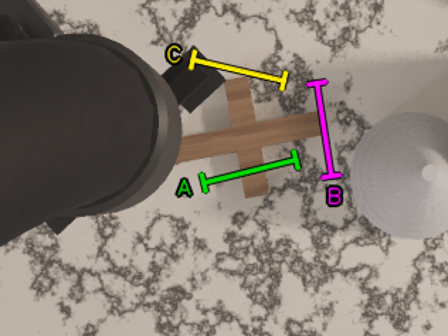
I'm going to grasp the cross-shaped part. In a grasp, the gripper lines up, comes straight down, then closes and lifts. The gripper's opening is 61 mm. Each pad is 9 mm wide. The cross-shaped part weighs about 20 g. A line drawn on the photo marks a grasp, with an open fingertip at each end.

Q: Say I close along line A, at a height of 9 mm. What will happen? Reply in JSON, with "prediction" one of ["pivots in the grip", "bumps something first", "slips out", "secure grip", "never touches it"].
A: {"prediction": "secure grip"}
